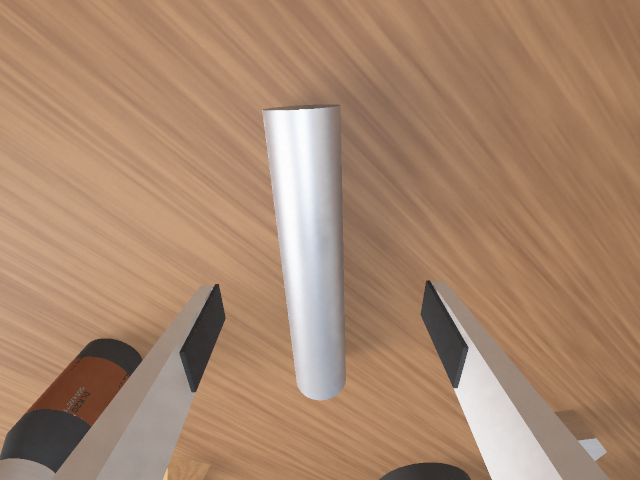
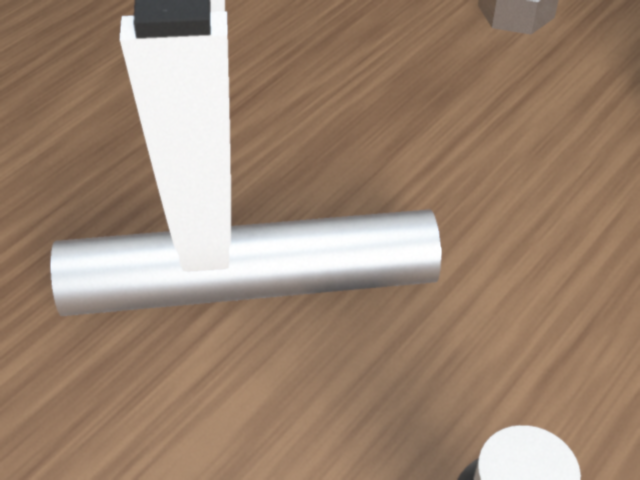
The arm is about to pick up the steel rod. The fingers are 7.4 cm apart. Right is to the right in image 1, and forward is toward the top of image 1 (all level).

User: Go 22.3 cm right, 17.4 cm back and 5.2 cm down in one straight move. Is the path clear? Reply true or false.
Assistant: false
